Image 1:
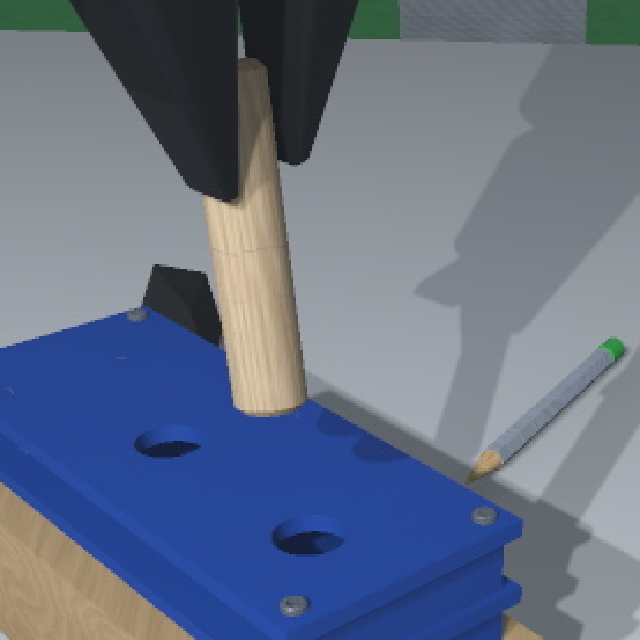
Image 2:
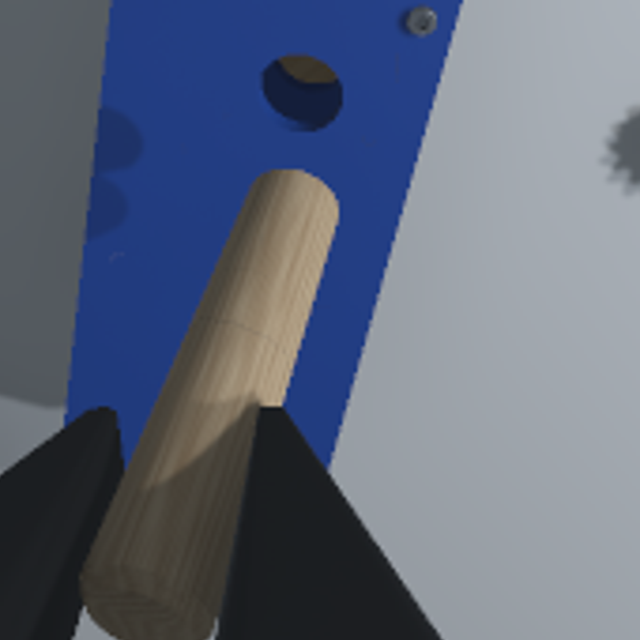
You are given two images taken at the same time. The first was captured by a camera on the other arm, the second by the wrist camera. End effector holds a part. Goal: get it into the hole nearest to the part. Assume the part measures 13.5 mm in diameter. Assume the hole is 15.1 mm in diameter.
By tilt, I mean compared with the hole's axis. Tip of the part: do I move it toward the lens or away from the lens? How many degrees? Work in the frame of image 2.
Away from the lens, 10°
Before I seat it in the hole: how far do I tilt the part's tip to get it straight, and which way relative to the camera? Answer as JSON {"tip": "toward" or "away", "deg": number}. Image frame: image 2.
{"tip": "away", "deg": 10}
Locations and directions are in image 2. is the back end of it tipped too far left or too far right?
left
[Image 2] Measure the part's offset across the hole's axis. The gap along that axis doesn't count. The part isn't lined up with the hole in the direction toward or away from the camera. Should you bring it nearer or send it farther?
Nearer
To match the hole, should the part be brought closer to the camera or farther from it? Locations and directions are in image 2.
Closer
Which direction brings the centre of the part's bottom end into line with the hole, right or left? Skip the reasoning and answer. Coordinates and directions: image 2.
Left
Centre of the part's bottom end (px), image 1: x=272, y=408
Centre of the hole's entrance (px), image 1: x=309, y=534
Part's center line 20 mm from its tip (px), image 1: x=256, y=298
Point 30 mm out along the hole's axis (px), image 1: x=296, y=395
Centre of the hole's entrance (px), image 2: x=300, y=94
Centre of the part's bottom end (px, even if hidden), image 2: x=295, y=199
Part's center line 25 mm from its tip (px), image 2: x=246, y=333
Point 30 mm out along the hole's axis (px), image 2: x=269, y=186
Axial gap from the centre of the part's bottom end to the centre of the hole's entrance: 27.9 mm
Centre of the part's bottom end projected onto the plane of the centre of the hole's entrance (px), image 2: x=319, y=111
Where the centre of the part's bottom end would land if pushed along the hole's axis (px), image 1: x=285, y=537
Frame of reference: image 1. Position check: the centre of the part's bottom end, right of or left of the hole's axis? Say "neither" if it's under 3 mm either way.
Left
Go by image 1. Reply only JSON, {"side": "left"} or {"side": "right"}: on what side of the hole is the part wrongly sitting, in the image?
{"side": "left"}
